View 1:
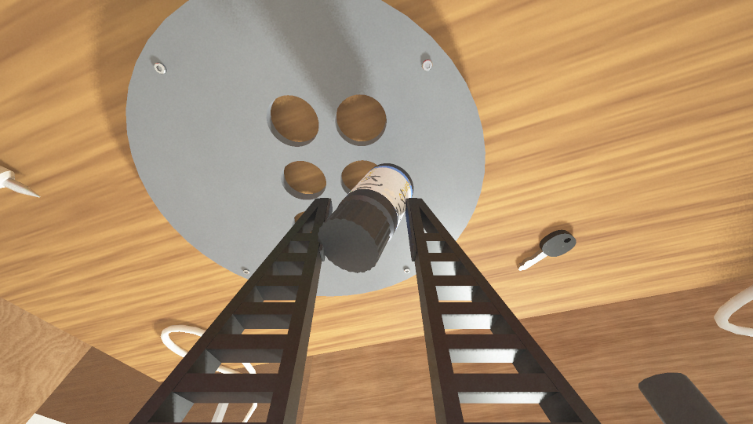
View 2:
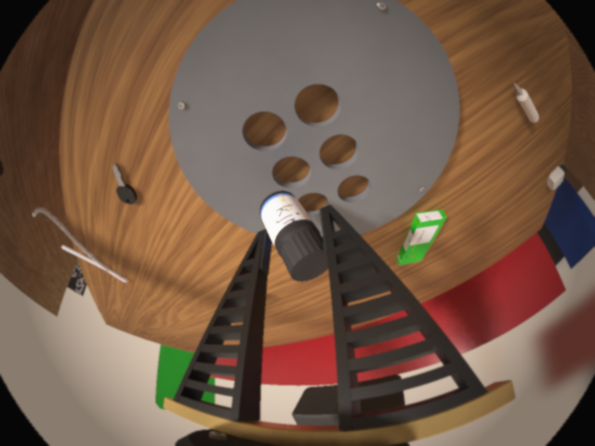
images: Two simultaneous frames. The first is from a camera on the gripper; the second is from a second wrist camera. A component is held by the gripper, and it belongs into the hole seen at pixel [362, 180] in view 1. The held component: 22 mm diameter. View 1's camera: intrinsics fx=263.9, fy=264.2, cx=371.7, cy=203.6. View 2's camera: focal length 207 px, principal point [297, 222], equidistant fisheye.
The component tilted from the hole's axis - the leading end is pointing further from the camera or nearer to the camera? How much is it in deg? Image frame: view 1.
further, 5°
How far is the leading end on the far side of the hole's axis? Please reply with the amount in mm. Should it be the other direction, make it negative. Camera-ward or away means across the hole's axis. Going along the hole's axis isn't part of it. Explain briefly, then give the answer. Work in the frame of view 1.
View 1: leading end at [390, 184], hole at [362, 180]
View 2: leading end at [277, 205], hole at [291, 173]
Let g be the gap along the axis, d the offset away from view 1's camera, and s the offset to the right in view 1
s ≈ 13.3 mm
In view 1 it looks 1.0 mm out along the axis: 0.5 g + 0.86 d - 0.08 s = 1.0
In view 2 it looks 17.8 mm out along the axis: 0.57 g - 0.74 d + 0.36 s = 17.8
Solving: g = 14.8 mm, d = -6.2 mm
So: -6.2
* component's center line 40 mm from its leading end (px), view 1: [354, 235]
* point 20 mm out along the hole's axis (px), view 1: [361, 203]
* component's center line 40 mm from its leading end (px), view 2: [307, 256]
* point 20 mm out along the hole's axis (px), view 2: [292, 195]
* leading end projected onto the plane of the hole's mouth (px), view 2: [277, 189]
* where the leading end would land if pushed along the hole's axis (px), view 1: [388, 169]
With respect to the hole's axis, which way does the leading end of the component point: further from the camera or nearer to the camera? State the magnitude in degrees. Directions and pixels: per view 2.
further, 6°
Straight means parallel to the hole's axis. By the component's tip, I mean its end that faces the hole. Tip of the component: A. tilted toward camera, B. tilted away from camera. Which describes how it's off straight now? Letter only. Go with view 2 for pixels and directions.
B
